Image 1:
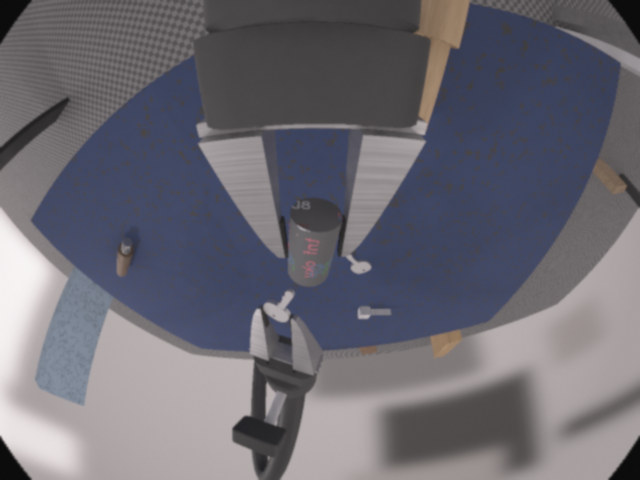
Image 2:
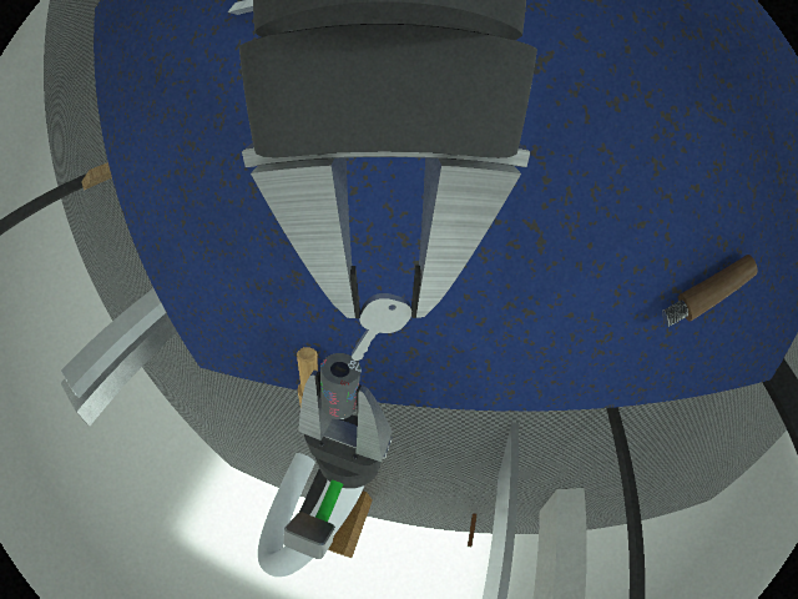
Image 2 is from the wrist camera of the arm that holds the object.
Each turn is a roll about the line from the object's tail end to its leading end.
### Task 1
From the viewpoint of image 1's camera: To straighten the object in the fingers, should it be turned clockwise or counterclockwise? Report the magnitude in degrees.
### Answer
counterclockwise, 5 deg
